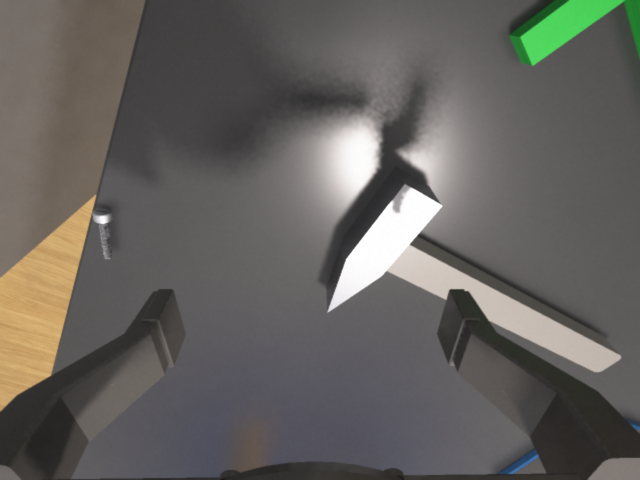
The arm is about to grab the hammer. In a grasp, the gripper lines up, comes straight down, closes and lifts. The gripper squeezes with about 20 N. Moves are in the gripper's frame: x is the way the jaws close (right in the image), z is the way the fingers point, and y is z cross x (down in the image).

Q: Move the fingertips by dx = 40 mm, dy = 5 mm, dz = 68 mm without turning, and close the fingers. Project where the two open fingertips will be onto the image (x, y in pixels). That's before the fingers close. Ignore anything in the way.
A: [290, 233] and [473, 233]

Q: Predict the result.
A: It's held firmly, and lifts cleanly.

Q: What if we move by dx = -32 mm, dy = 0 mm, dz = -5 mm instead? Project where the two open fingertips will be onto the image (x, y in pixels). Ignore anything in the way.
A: [91, 322] and [363, 322]

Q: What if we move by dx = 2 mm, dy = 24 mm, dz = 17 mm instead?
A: [206, 324] and [426, 323]
